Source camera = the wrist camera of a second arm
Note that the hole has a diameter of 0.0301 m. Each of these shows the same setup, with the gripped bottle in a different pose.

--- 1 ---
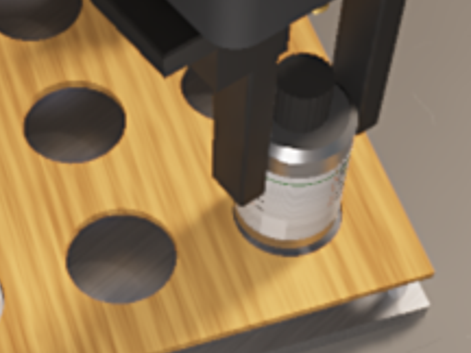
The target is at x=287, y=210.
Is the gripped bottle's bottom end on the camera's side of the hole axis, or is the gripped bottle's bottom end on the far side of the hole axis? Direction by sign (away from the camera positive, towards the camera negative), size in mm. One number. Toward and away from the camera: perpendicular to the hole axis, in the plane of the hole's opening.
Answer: 0
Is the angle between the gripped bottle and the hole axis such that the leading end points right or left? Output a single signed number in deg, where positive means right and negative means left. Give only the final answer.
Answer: 0
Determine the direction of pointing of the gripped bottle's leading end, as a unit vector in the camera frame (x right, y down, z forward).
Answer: [-0.01, 0.45, 0.89]

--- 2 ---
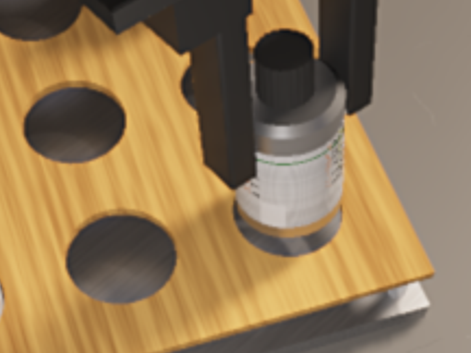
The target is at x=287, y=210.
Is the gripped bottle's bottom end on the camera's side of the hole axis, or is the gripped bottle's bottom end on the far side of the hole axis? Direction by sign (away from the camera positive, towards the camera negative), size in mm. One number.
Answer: 0
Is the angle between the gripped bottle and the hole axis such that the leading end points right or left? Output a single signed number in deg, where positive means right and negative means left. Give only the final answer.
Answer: 7
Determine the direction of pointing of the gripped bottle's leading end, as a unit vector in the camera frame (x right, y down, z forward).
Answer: [0.10, 0.53, 0.85]

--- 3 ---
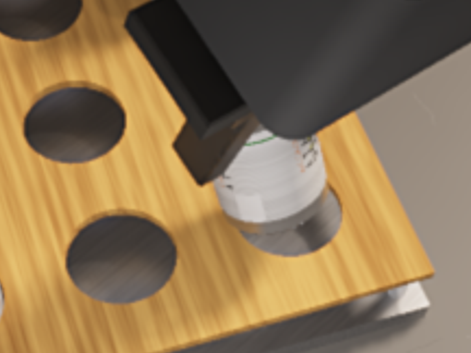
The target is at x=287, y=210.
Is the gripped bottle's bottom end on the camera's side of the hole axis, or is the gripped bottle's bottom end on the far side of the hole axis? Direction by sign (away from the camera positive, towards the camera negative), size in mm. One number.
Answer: -5
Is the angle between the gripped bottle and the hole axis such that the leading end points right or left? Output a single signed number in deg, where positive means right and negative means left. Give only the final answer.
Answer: 17
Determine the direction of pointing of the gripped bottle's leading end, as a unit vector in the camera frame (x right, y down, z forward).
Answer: [0.25, 0.65, 0.71]

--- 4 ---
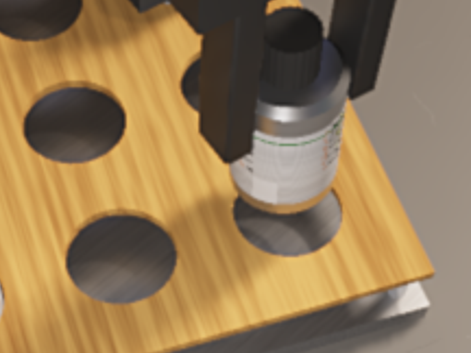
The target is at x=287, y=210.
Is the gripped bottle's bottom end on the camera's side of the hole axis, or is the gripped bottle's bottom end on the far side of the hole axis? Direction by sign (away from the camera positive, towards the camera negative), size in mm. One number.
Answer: 4
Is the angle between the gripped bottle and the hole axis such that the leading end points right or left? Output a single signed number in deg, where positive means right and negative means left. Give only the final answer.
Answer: 2
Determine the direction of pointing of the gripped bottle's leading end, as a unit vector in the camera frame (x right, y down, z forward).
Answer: [0.03, 0.45, 0.89]

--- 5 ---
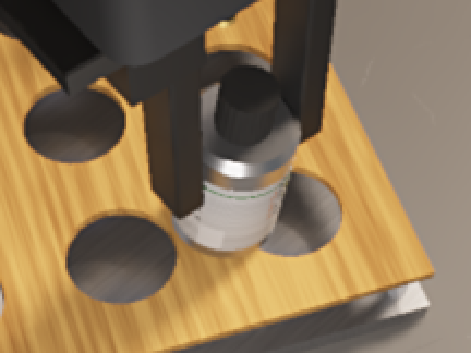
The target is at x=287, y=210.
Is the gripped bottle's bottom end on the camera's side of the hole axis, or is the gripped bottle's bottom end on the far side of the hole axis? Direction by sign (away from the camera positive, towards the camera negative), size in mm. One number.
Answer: -5
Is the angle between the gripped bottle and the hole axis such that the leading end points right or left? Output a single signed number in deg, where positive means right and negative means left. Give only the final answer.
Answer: -5
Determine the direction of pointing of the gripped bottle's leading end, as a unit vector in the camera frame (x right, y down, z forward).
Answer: [-0.10, 0.43, 0.90]

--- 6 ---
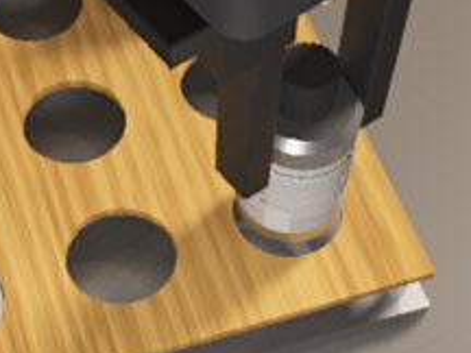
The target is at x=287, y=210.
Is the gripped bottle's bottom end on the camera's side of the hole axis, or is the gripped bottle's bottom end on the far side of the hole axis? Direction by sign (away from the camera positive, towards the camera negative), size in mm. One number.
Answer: 0
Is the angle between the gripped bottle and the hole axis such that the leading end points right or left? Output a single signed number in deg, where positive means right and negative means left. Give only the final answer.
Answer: 0
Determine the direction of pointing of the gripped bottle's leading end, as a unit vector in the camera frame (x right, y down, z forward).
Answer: [-0.01, 0.45, 0.89]

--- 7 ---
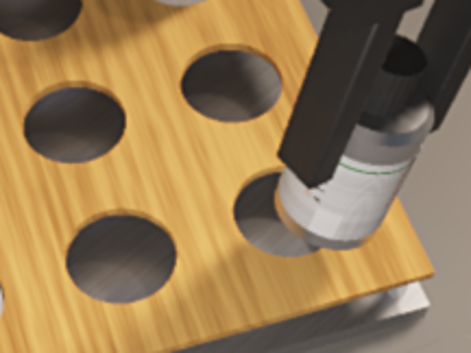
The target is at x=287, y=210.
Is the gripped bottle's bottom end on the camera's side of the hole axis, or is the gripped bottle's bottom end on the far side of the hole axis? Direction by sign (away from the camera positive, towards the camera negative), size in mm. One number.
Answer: -7
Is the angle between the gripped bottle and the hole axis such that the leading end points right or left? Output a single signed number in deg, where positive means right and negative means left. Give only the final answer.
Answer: -9
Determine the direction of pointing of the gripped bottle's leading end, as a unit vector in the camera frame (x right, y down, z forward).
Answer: [-0.19, 0.55, 0.82]

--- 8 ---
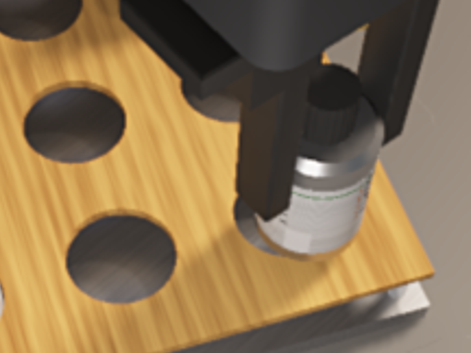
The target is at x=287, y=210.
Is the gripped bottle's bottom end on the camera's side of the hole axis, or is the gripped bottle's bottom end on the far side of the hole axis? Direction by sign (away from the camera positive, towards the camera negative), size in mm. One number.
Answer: -5
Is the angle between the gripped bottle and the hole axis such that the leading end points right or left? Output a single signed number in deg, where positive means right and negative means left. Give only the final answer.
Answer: 0
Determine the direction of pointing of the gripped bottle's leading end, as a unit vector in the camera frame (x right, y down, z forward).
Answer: [-0.01, 0.45, 0.89]
